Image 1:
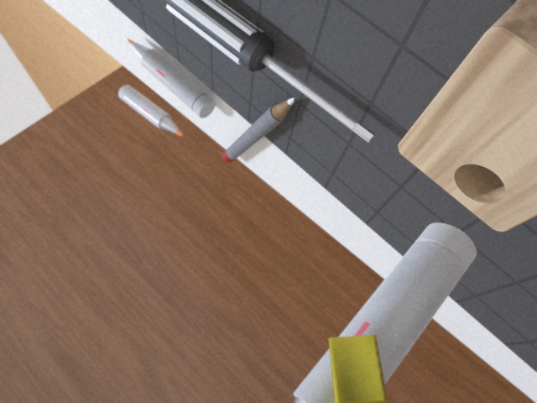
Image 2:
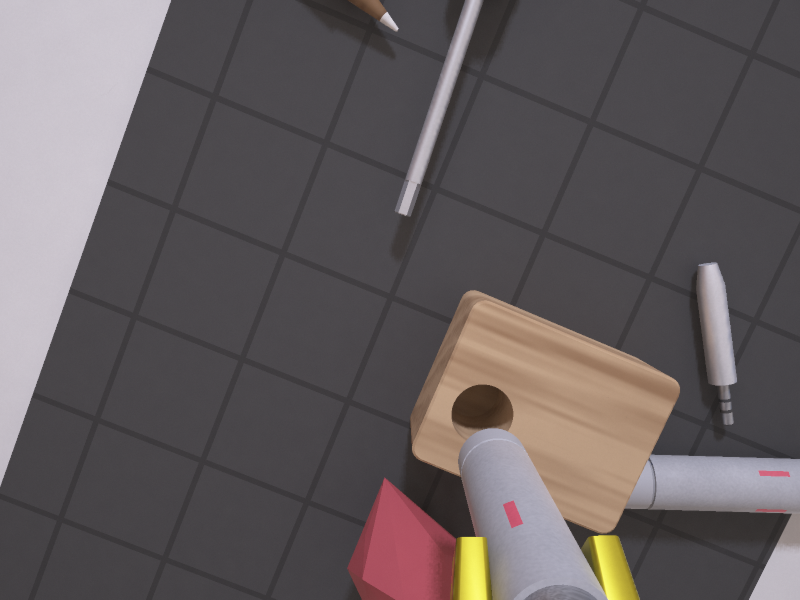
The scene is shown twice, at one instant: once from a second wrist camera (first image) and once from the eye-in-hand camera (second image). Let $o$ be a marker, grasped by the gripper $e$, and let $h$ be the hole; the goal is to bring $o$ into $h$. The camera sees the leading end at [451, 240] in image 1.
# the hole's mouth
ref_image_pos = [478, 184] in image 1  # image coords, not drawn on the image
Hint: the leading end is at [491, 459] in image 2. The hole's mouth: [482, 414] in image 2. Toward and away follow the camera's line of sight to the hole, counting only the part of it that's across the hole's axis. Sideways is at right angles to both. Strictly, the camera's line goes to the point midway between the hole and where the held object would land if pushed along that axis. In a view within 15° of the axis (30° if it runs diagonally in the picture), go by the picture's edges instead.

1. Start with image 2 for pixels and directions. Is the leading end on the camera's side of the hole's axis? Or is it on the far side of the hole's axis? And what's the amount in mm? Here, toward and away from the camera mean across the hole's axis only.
far side, 3.4 mm
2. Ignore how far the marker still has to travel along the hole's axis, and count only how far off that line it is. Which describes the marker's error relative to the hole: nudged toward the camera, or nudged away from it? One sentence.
It's nudged away from the camera.
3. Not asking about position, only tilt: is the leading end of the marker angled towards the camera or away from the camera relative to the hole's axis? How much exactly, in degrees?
towards, 1°
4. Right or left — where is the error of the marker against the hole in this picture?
Left
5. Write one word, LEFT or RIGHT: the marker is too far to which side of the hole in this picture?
LEFT
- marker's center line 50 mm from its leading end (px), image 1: [356, 365]
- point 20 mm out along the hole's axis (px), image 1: [447, 223]
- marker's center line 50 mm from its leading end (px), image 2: [535, 569]
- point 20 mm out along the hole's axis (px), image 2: [492, 438]
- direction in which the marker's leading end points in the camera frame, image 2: [0.00, -0.13, 0.99]
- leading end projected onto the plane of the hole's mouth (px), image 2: [479, 428]
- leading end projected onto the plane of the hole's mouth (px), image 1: [489, 191]
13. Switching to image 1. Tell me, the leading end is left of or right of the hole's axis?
right
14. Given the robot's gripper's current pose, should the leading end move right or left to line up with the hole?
left
